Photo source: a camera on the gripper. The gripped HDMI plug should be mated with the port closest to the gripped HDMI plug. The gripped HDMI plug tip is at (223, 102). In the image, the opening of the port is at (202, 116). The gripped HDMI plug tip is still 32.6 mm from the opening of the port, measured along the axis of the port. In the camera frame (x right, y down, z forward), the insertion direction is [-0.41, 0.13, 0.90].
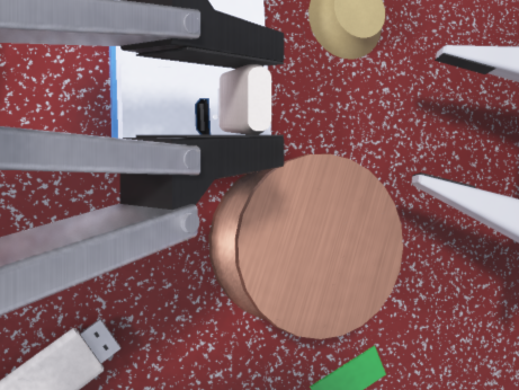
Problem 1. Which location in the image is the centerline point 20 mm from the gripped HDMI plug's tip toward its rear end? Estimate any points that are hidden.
(237, 101)
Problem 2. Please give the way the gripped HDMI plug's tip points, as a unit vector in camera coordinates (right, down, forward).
[-0.36, -0.03, 0.93]
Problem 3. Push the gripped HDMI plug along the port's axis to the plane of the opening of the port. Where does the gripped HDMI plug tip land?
(202, 117)
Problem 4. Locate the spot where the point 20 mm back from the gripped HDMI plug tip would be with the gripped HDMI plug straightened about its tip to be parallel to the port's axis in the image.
(240, 91)
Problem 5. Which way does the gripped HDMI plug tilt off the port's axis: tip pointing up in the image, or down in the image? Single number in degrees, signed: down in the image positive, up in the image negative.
-9
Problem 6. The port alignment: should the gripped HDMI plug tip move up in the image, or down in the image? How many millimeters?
0.1 mm up
